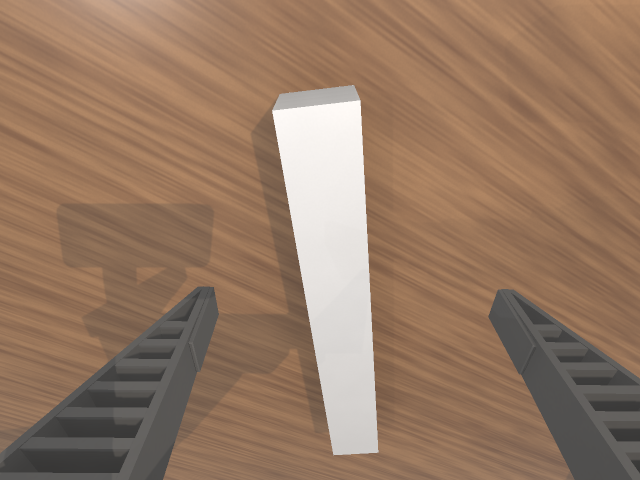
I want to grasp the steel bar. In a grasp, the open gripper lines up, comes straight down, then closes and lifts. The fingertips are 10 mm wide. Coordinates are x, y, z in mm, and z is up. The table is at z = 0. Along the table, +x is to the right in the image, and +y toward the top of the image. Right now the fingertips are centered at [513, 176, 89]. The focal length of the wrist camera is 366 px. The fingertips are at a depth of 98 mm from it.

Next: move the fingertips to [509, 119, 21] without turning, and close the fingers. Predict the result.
It swings in the fingers, since they grip too far from its center of mass.

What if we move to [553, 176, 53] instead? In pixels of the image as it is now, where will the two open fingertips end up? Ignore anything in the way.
[353, 231] and [564, 233]

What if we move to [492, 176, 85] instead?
[141, 291] and [409, 294]

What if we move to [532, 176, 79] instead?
[287, 277] and [541, 279]

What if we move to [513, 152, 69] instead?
[240, 313] and [452, 315]

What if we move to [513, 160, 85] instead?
[226, 332] and [471, 335]
